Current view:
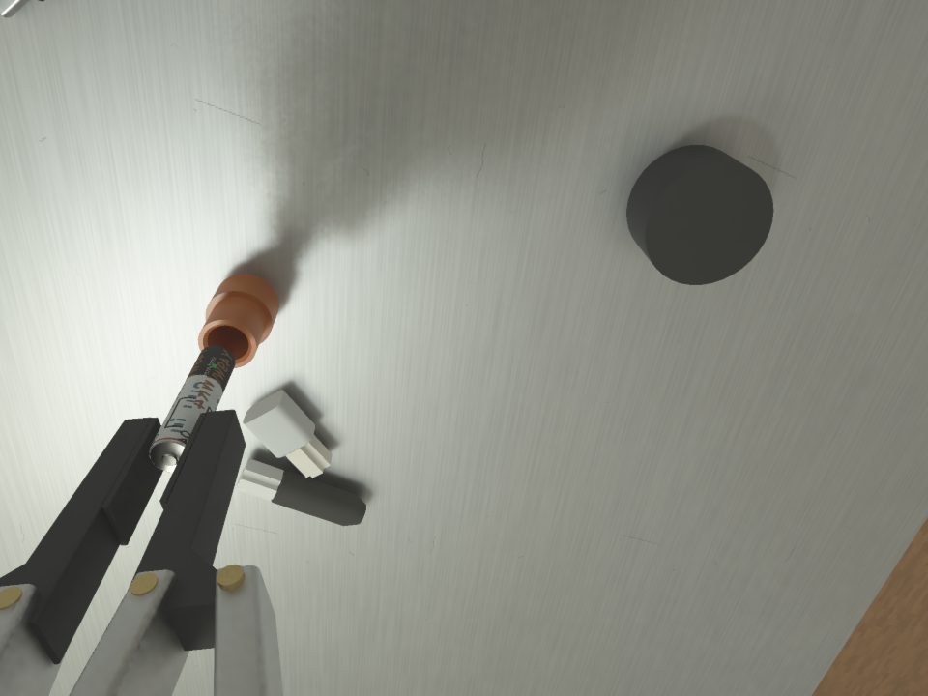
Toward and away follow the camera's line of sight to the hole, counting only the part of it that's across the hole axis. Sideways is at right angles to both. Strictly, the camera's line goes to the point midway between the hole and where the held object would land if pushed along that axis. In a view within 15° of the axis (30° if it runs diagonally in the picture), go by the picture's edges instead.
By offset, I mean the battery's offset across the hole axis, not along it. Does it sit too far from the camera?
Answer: No.

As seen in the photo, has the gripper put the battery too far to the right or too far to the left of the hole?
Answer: It has put it too far to the left.

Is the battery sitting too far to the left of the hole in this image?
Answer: Yes
